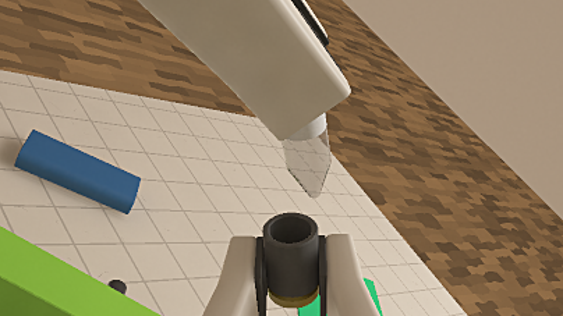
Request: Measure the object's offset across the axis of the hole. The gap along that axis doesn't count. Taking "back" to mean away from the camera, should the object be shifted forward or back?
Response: back
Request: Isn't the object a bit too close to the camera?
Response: Yes
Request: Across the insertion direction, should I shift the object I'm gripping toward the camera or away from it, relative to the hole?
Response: I should shift it away from the camera.
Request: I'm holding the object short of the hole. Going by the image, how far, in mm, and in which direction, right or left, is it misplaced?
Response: 6.3 mm, right
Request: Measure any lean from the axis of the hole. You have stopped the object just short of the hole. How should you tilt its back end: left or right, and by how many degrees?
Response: Right, 6.9°
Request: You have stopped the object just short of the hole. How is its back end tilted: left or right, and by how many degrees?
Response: Left, 6.9°
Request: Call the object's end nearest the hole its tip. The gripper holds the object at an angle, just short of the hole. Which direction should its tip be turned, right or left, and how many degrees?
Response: Left, 6.9 degrees
